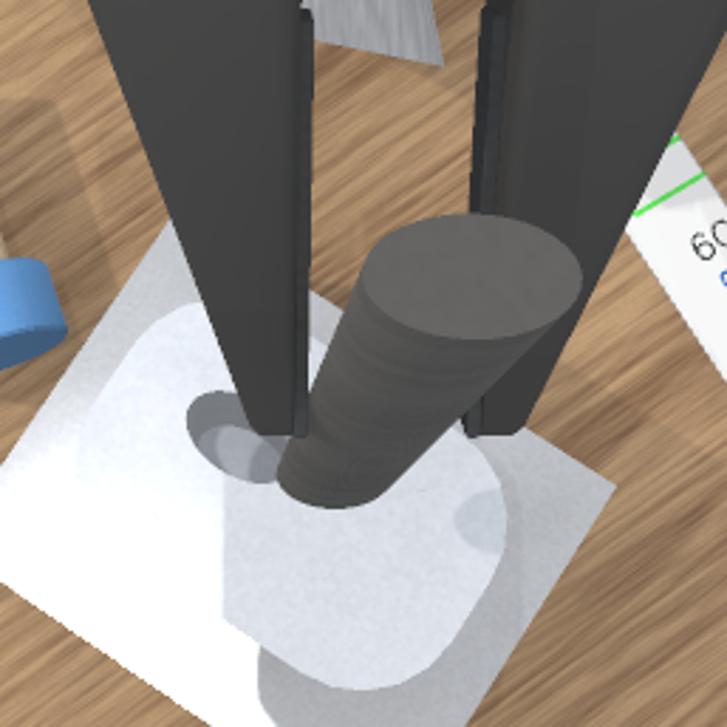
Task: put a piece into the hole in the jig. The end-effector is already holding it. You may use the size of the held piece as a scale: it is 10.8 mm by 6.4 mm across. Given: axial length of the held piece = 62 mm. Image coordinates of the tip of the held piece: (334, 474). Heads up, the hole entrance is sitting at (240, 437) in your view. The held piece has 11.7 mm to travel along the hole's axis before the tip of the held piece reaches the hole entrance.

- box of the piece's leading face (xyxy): [276, 441, 391, 508]
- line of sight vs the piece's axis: 11 degrees
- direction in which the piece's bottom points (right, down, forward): [-0.02, 0.21, 0.98]
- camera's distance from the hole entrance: 14.1 cm
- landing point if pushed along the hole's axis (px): (327, 484)

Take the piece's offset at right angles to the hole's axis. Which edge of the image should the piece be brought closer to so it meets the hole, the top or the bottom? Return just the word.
top

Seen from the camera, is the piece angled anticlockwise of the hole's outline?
Yes

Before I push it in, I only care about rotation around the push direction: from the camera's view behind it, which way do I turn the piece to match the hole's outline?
Clockwise

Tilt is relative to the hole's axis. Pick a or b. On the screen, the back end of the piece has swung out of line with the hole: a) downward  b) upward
b

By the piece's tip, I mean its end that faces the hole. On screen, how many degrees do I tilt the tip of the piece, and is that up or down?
4°, up
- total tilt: 5 degrees
